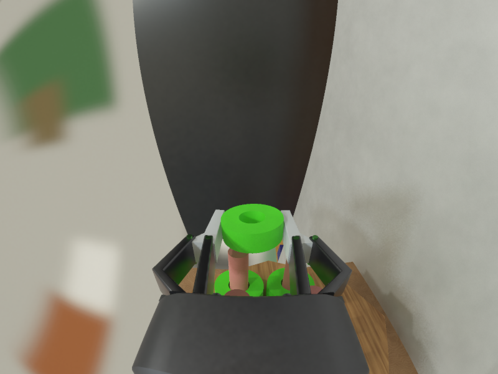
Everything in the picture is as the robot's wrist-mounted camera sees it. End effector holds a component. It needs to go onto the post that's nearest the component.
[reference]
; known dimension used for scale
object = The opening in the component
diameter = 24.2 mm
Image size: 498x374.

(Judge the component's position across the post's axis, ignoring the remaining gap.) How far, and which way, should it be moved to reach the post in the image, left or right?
14 mm left
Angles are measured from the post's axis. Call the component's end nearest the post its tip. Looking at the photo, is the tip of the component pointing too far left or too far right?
It's pointing too far right.
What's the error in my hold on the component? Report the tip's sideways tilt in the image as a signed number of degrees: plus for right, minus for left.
3°
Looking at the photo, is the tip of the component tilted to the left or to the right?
To the right.
